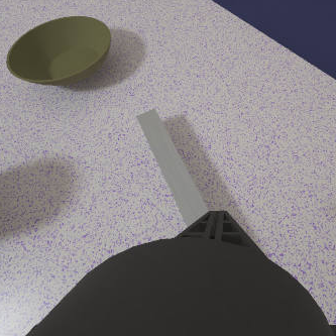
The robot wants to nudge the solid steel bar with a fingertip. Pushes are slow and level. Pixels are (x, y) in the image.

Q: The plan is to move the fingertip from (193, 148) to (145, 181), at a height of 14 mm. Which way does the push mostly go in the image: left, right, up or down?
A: left

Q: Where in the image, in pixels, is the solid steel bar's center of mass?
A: (181, 184)

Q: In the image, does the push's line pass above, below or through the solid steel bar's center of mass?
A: Above it

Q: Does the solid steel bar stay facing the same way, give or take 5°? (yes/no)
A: no
